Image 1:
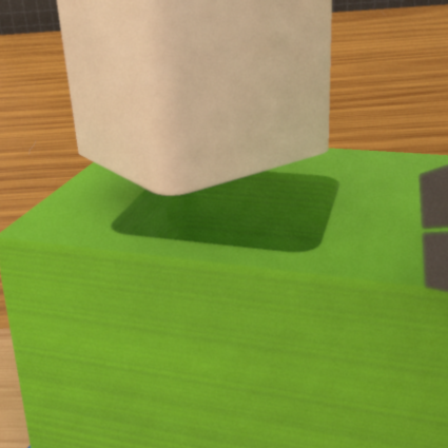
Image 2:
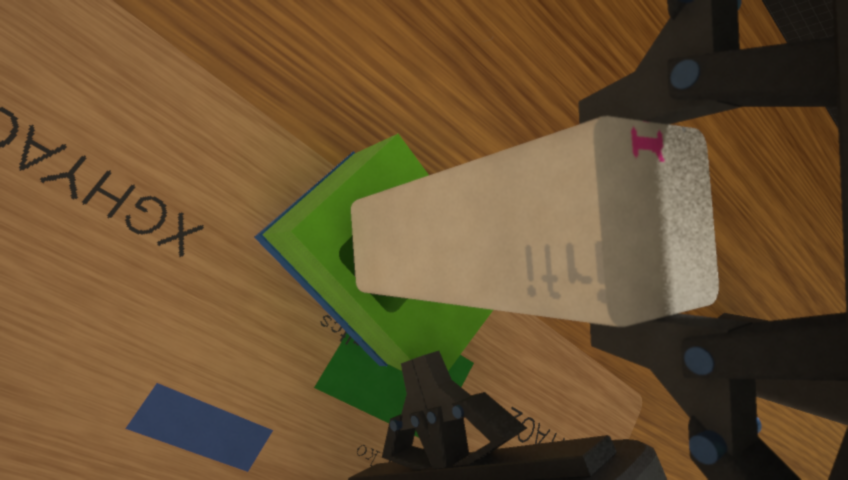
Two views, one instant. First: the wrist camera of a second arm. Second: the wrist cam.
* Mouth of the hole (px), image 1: [231, 202]
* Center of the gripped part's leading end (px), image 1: [198, 149]
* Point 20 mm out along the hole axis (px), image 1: [231, 101]
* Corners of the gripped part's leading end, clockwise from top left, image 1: [71, 150], [221, 115], [338, 149], [166, 198]
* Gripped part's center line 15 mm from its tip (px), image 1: [193, 71]
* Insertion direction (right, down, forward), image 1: [0.04, 0.90, 0.44]
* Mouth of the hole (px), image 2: [393, 254]
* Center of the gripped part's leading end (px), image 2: [395, 243]
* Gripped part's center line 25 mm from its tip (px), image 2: [426, 240]
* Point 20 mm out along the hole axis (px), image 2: [416, 255]
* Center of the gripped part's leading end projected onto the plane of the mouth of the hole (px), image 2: [384, 243]
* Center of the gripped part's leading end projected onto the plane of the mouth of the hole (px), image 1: [200, 199]

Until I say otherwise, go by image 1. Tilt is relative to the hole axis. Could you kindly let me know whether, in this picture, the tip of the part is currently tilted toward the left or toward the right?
The tip is tilted toward the right.

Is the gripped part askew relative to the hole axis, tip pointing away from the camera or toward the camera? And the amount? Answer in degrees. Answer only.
Toward, 1 degree

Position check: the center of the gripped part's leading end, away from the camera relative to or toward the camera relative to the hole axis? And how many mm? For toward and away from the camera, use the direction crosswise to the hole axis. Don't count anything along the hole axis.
Away, 1.9 mm
